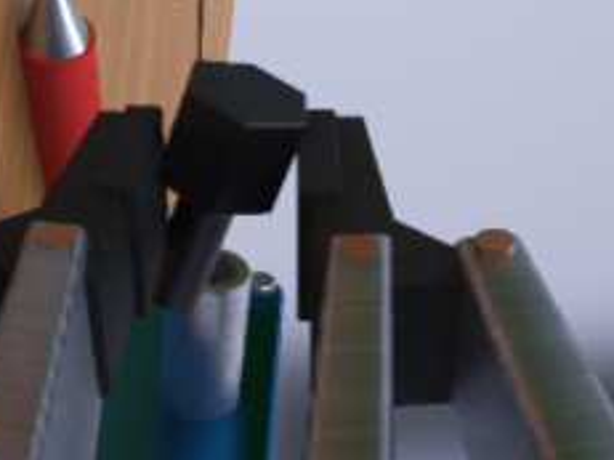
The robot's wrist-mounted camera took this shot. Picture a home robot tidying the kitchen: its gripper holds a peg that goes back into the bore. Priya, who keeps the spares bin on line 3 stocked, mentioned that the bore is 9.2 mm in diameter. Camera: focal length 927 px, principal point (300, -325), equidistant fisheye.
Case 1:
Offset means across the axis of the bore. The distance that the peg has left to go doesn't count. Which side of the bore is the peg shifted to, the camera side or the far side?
The camera side, 12 mm.
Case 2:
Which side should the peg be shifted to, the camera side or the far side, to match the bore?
The far side, 12 mm.
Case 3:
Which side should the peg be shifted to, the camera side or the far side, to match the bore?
The far side, 12 mm.
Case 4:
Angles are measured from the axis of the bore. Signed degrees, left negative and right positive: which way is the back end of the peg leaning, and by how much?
+13°
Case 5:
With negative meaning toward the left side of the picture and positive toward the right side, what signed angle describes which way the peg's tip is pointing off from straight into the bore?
-13°
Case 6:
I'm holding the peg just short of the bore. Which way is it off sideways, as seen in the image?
Left.
